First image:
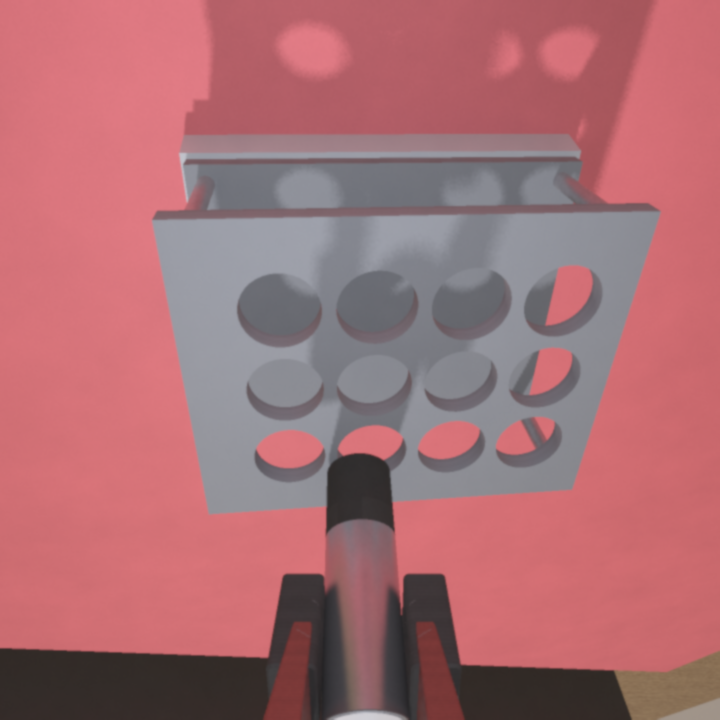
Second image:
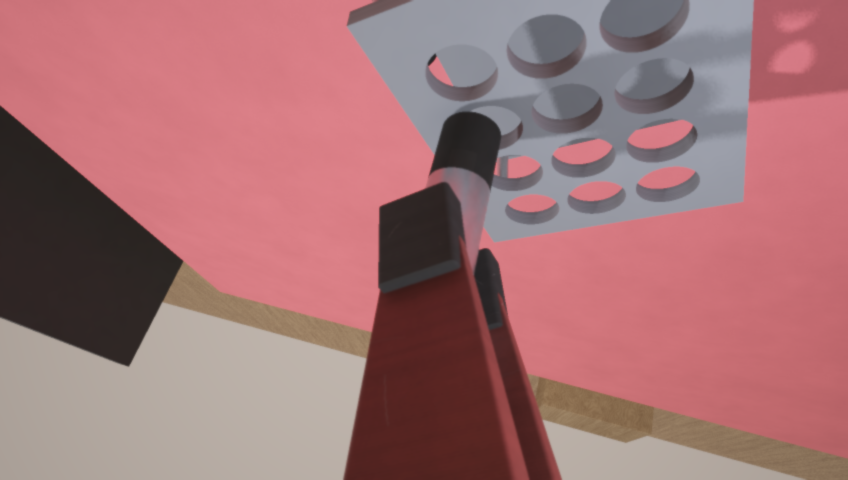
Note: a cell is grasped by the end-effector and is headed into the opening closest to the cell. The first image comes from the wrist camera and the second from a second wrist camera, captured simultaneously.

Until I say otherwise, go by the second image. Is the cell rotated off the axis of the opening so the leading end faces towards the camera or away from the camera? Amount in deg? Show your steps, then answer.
Leading end at [471, 132]
20 mm back along its center line: [459, 183]
If it were straight, that would be at [469, 185]
The difference has a component of 1.0 px towards the camera
At about 2.1 px/mm, that's 1.0 / 2.1 = 0.5 mm
Its rear end leans asin(0.5 / 20) = 1° that way, so its leading end points away from the camera
=> 1 degree away

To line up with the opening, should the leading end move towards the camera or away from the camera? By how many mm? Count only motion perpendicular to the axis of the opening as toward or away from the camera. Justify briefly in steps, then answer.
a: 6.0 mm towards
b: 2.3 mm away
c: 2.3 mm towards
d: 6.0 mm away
The second image: leading end at [471, 132], opening at [490, 129]
The first image: leading end at [358, 472], opening at [372, 452]
Let g be the gap along the axis, d the offset away from the second image's camera, and s the offset to the right in the second image
s ≈ -5.6 mm
In the second image it looks 0.9 mm out along the axis: 0.74 g + 0.68 d + 0.02 s = 0.9
In the first image it looks -4.8 mm across the axis (right is positive): 0.86 d + 0.51 s = -4.8
Solving: g = 3.4 mm, d = -2.3 mm
=> b

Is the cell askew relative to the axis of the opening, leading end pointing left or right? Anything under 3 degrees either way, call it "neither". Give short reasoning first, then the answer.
Leading end at [471, 132]
20 mm back along its center line: [459, 183]
If it were straight, that would be at [469, 185]
The difference has a component of 9.9 px left
At about 3.49 px/mm, that's 9.9 / 3.49 = 2.8 mm
Its rear end leans asin(2.8 / 20) = 8° that way, so its leading end points right
=> Right

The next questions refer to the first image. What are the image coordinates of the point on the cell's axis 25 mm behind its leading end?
[360, 550]

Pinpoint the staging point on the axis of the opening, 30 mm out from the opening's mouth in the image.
[386, 535]

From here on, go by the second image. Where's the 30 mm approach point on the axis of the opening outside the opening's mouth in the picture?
[488, 209]

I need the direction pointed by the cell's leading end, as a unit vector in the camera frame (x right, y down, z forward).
[0.22, -0.83, 0.51]

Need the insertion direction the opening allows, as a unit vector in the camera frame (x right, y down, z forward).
[0.08, -0.86, 0.51]

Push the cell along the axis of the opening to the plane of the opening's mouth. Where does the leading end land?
[472, 124]

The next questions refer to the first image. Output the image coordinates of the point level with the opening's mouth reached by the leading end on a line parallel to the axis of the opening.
[357, 464]
